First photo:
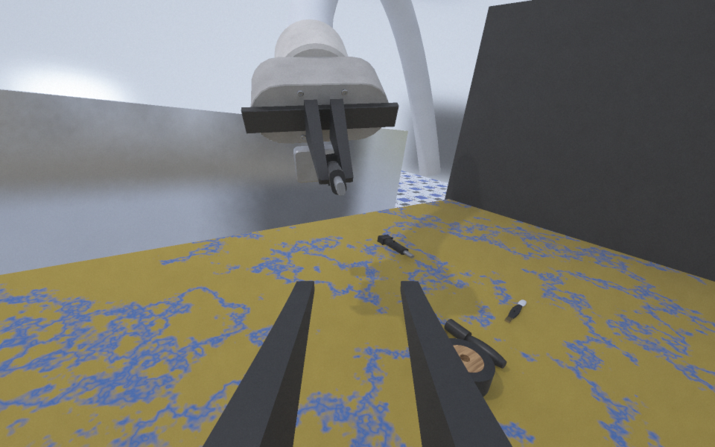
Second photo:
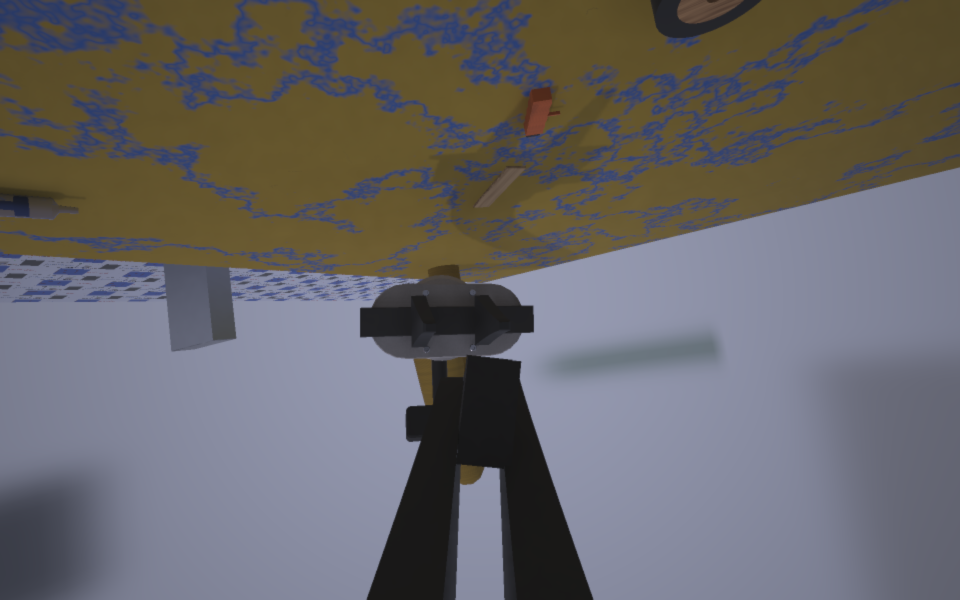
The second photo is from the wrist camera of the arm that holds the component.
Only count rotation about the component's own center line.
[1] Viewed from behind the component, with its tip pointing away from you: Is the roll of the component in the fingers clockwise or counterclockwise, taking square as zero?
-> Clockwise
